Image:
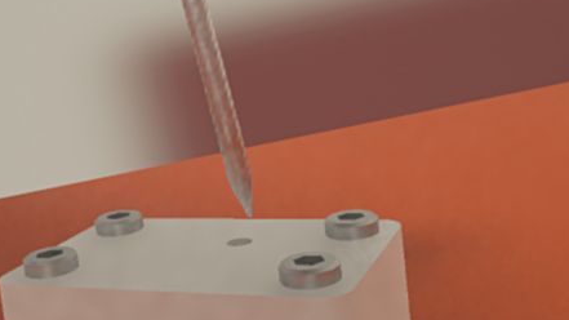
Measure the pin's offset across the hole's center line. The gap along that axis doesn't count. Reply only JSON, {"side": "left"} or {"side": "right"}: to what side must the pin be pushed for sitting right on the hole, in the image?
{"side": "left"}

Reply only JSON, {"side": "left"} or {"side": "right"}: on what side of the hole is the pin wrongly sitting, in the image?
{"side": "right"}

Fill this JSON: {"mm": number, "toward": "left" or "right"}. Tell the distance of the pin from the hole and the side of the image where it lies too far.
{"mm": 1.8, "toward": "right"}

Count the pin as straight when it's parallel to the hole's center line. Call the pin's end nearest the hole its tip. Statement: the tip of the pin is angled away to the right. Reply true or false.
true

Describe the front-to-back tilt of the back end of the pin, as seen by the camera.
Leaning away from the camera

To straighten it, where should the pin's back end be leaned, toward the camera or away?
It should be leaned toward the camera.

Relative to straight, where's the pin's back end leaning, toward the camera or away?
It's leaning away from the camera.

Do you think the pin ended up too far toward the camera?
Yes
